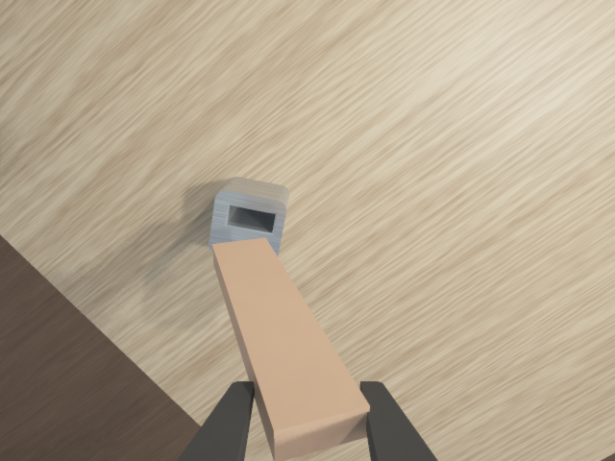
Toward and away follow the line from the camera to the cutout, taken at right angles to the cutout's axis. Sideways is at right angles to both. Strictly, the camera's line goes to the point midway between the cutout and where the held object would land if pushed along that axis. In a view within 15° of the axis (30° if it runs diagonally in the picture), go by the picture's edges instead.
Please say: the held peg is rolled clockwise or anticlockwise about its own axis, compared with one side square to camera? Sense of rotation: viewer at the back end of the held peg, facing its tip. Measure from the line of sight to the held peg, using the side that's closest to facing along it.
clockwise

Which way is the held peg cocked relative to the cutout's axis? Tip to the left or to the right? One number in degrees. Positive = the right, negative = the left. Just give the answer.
-20

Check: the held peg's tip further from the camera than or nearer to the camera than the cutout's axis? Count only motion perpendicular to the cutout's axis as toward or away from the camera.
further

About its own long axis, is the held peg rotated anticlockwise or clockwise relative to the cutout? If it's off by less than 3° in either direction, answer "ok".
anticlockwise
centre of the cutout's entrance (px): [251, 219]
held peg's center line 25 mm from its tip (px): [250, 273]
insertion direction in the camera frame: [0.00, -0.29, 0.96]
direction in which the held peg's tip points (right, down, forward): [-0.33, -0.38, 0.87]
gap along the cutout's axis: 41.1 mm
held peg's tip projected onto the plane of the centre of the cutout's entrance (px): [250, 228]
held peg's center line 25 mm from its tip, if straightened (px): [231, 269]
